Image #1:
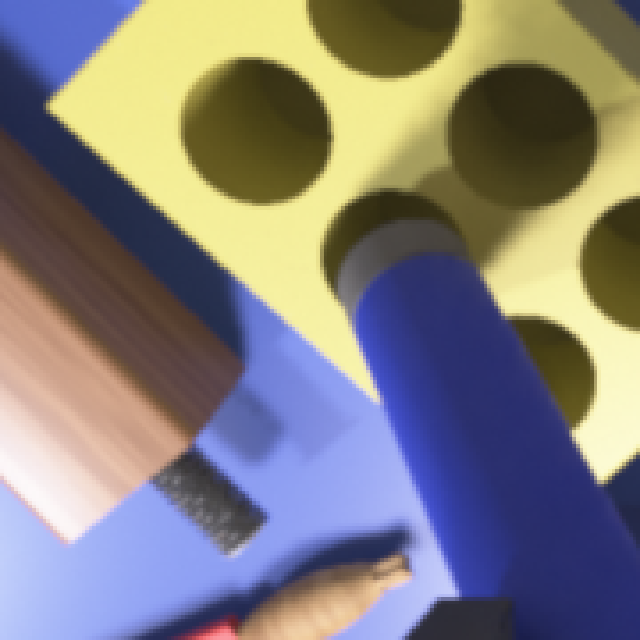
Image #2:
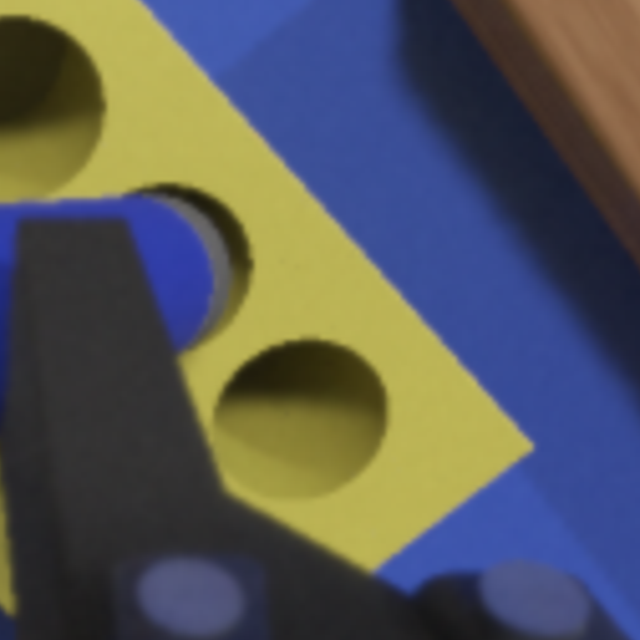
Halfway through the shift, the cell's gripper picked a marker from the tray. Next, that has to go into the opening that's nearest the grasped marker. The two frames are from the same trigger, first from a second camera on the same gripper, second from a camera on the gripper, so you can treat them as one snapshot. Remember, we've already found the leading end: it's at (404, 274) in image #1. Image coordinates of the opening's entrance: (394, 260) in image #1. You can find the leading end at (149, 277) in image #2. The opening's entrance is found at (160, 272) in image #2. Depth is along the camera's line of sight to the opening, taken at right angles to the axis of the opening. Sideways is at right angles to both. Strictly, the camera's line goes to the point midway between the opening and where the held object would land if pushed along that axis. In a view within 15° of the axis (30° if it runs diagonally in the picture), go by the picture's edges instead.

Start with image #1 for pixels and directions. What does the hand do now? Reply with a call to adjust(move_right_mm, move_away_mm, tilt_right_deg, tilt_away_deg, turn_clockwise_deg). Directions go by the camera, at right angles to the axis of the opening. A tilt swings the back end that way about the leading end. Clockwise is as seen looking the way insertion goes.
adjust(-2.0, 0.4, -27, 0, 0)
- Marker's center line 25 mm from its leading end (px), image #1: (456, 384)
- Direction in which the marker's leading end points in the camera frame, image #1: [-0.40, -0.48, 0.79]
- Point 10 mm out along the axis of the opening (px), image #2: (176, 302)
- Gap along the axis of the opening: 3.7 mm
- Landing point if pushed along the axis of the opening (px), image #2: (143, 266)
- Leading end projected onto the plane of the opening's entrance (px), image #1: (409, 265)

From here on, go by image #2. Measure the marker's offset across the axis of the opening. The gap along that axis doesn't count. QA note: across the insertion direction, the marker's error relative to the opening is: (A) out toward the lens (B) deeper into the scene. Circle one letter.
A

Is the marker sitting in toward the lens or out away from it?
in
